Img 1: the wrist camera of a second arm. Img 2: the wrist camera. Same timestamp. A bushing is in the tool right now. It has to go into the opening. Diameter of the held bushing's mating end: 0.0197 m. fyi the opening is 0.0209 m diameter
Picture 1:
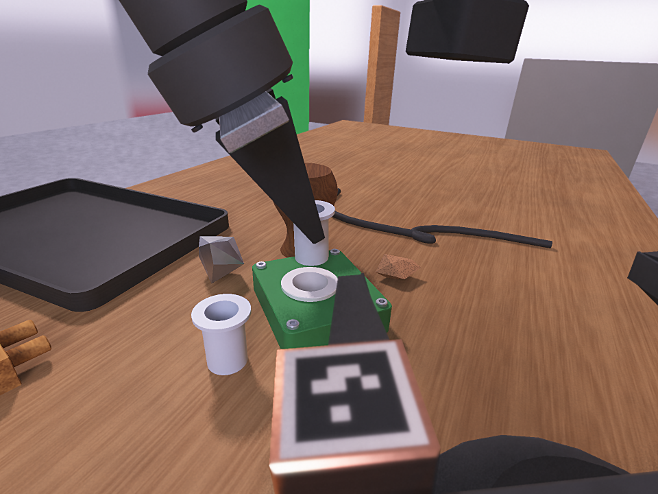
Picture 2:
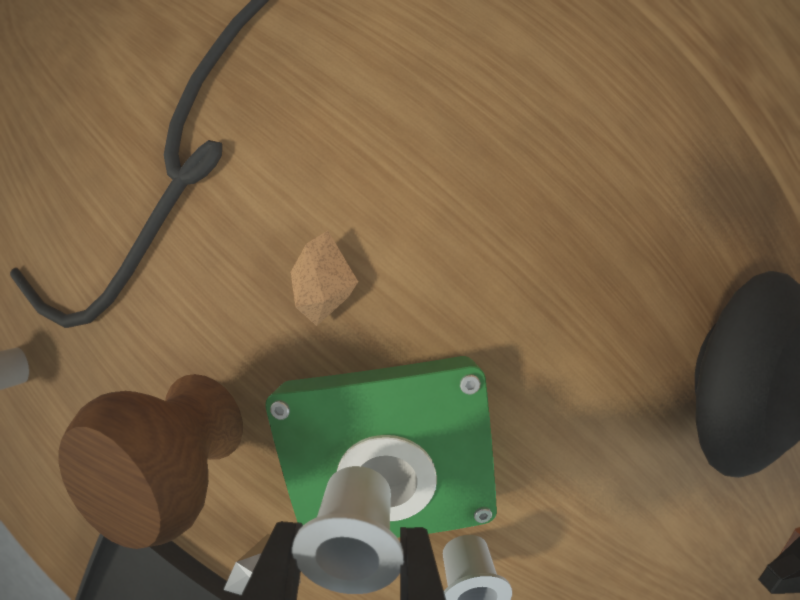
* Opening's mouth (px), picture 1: (310, 281)
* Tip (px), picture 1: (311, 257)
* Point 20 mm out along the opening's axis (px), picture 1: (310, 251)
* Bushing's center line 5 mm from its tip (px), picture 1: (311, 249)
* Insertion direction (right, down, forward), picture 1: [-0.03, 0.89, 0.46]
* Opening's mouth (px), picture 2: (386, 482)
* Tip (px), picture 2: (358, 492)
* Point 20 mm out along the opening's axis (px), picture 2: (384, 516)
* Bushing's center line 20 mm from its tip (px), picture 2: (351, 533)
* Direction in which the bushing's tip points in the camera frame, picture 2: [0.00, -0.09, 1.00]
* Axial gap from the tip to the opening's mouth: 11 mm
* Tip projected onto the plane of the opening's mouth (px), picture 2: (361, 475)
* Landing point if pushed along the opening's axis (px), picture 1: (311, 273)

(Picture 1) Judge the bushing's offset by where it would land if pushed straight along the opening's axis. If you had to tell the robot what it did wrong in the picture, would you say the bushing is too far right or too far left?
I'd say it's too far right.

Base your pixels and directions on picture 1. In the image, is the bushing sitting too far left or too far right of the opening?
Right

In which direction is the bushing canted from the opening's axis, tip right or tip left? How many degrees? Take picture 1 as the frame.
2 degrees right

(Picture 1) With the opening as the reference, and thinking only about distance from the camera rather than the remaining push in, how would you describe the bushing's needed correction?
Closer to the camera
